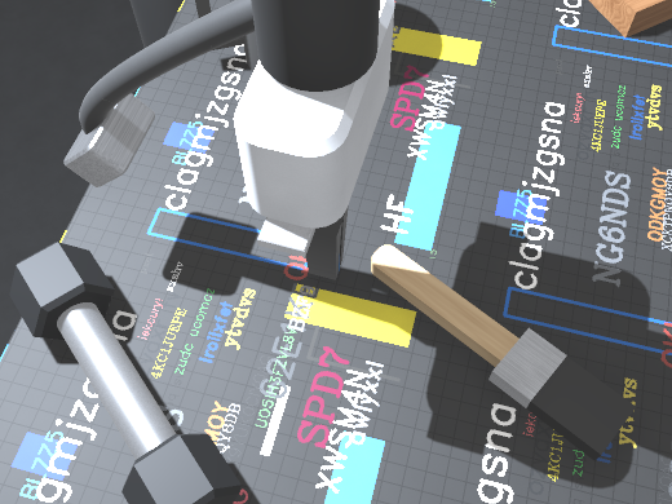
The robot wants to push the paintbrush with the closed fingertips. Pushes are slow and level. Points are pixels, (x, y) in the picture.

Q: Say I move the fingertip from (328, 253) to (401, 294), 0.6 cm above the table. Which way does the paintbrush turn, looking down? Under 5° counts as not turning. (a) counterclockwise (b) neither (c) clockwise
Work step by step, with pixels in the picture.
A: In the picture, it goes mostly right.
The center of mass is at (505, 351).
The push's line passes through the center of mass.
Pushing right, through the center of mass, slides it with almost no turn.
Answer: b
